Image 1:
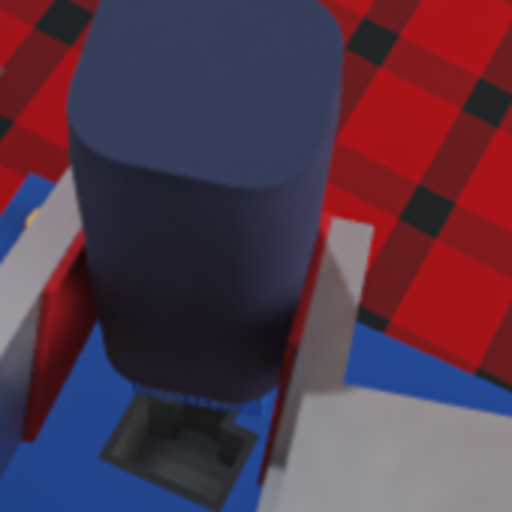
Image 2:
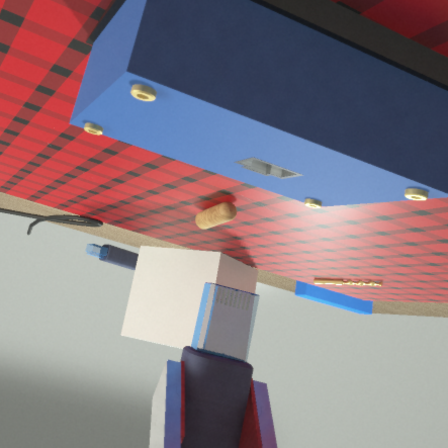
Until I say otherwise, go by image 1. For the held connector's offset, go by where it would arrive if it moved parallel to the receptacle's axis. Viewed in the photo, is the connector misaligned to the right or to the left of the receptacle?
Right

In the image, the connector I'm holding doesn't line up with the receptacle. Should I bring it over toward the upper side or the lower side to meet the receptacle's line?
upper

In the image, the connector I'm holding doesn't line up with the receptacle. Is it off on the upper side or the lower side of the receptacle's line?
lower

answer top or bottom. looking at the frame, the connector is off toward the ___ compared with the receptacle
bottom

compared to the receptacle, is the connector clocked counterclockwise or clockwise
counterclockwise
